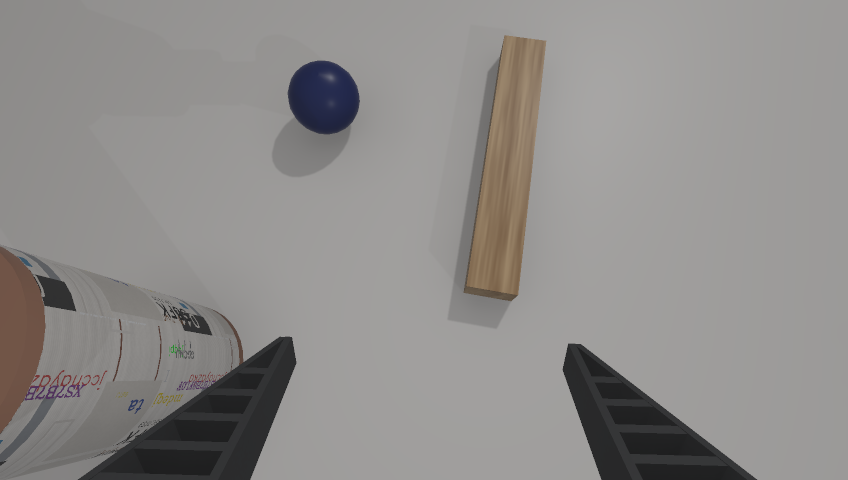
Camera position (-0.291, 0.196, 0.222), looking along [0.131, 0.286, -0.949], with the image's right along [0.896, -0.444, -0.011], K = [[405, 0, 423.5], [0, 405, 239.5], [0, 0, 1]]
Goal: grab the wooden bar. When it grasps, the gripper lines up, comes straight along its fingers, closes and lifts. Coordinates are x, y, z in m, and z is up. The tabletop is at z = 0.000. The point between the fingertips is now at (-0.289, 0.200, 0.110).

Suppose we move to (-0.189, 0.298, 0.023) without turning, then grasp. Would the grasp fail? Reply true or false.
true
